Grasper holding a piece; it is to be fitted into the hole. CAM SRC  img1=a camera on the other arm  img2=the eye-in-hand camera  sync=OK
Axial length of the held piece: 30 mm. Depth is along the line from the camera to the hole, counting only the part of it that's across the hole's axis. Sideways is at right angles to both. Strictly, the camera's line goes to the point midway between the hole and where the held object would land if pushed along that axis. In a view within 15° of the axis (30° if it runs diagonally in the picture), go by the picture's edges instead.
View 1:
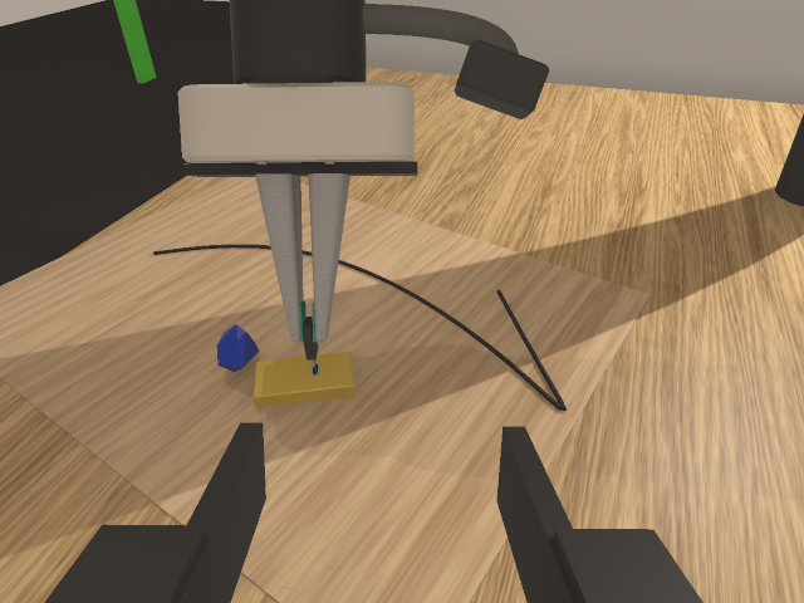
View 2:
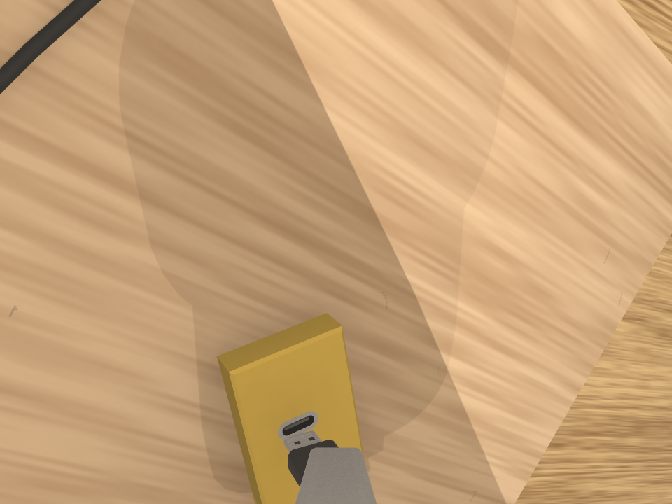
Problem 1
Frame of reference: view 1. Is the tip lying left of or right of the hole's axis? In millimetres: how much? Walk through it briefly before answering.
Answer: Tip at [313, 363], hole at [315, 369]
Gap along the axis ≈ 3.7 mm
Pushed straight in, it lands at [314, 367]
Its miss has a component of 0.6 px left
Scale that way ≈ 1.74 px/mm
Offset = 0.6 / 1.74 = 0.3 mm
=> 0.3 mm left
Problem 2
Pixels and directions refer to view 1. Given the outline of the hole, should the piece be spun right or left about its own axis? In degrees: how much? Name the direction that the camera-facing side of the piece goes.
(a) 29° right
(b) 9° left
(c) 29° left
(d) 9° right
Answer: d
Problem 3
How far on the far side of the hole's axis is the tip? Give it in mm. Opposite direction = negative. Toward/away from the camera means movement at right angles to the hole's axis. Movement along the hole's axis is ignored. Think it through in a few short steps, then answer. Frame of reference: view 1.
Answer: View 1: tip at [313, 363], hole at [315, 369]
View 2: tip at [299, 437], hole at [298, 425]
Let g be the gap along the axis, d the offset away from view 1's camera, and s the offset to the right in view 1
s ≈ -0.3 mm
In view 1 it looks 3.8 mm out along the axis: 0.73 g + 0.68 d = 3.8
In view 2 it looks -1.7 mm across the axis (right is positive): -0.96 d + 0.29 s = -1.7
Solving: g = 3.6 mm, d = 1.7 mm
=> 1.7
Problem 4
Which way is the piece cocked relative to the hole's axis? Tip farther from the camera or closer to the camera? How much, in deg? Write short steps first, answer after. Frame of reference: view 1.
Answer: If it were straight, the piece would be seen about 47° from end-on
It's seen about 50° from end-on
Its rear end leans 50 - 47 = 3° farther from the camera, so its tip points closer to the camera
=> 3° closer
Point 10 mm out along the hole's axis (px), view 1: [313, 356]
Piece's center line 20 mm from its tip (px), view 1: [309, 336]
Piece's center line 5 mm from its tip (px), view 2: [307, 449]
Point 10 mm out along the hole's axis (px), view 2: [316, 447]
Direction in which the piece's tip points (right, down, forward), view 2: [-0.43, -0.32, 0.85]
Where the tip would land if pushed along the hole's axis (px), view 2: [292, 429]
